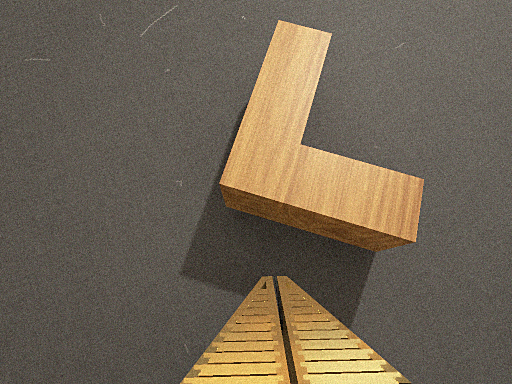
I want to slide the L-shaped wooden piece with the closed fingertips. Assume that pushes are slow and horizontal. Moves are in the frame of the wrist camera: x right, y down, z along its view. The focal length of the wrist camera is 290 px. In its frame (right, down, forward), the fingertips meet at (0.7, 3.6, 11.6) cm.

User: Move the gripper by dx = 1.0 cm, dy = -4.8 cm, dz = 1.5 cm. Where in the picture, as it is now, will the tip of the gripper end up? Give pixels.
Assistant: (294, 165)

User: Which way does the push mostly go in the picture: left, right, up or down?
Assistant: up

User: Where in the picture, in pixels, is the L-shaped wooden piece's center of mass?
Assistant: (299, 151)

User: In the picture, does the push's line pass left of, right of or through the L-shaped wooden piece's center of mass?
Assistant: Through it

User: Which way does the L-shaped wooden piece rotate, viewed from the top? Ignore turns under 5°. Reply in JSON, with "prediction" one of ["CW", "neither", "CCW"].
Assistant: {"prediction": "neither"}

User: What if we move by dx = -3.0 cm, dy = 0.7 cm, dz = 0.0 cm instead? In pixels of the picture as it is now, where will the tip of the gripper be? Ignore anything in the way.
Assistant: (198, 301)
